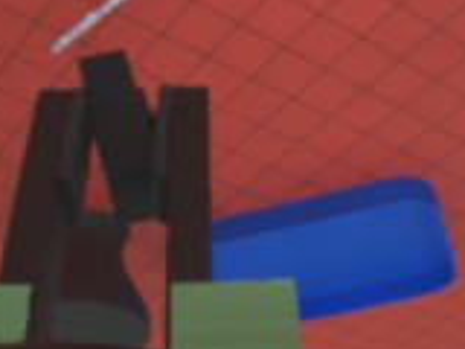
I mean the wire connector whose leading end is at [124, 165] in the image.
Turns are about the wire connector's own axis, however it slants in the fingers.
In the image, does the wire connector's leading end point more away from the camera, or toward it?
away

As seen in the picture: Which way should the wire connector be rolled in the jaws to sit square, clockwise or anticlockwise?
clockwise

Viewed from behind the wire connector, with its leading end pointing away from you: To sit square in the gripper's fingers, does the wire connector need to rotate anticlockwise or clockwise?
clockwise

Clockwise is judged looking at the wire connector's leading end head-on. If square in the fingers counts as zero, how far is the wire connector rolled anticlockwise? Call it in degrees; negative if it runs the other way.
-15.6
